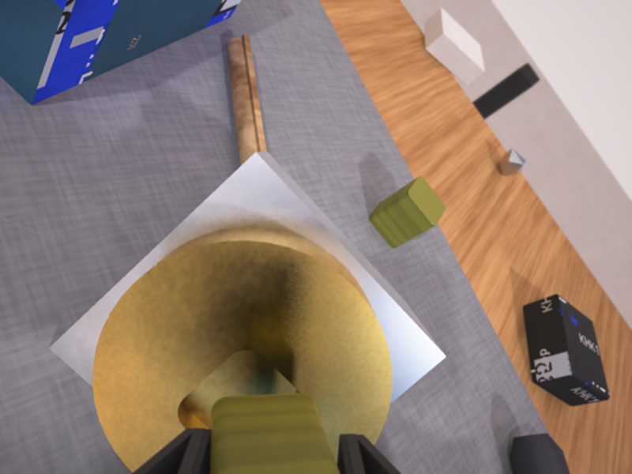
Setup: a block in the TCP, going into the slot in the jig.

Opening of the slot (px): x=246, y=413
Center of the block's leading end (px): x=262, y=439
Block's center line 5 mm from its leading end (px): x=265, y=458
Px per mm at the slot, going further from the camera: 4.5
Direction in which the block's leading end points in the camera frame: [-0.21, -0.25, 0.95]
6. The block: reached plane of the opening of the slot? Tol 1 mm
No
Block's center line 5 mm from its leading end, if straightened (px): x=260, y=456
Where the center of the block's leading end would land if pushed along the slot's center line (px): x=265, y=409
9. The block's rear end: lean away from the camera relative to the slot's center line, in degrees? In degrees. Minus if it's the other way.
3
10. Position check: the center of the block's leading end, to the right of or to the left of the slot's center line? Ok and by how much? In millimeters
Right, 4 mm
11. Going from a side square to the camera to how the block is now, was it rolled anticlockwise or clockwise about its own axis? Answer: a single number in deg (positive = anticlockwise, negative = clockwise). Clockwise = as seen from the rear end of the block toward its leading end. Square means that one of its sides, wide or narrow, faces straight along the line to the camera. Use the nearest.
-10
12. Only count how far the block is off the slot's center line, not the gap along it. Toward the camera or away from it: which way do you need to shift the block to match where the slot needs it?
Away
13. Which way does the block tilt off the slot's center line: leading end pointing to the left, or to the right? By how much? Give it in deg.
Left, 10 deg
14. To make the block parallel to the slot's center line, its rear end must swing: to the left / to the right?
Left
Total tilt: 10 deg
